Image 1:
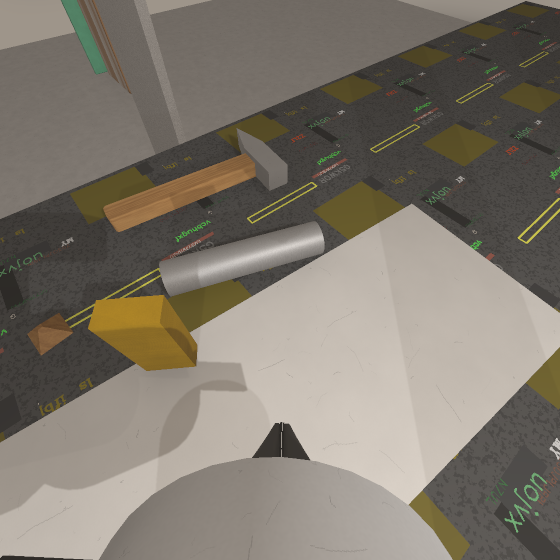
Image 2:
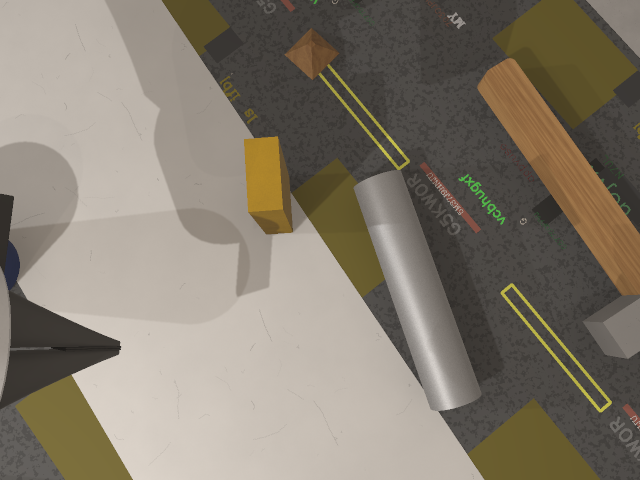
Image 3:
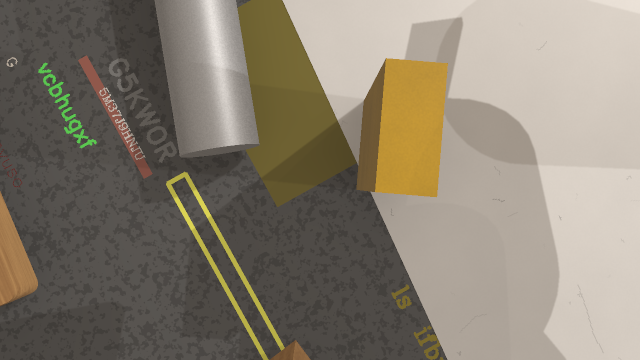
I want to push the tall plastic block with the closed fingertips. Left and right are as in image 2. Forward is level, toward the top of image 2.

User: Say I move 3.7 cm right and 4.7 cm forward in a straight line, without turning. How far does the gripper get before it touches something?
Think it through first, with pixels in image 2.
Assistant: Path of the gripper's tip: (113, 346) to (188, 255)
Height above the table: 11.0 cm to 11.0 cm
Nothing is in the way.
Answer: All the way
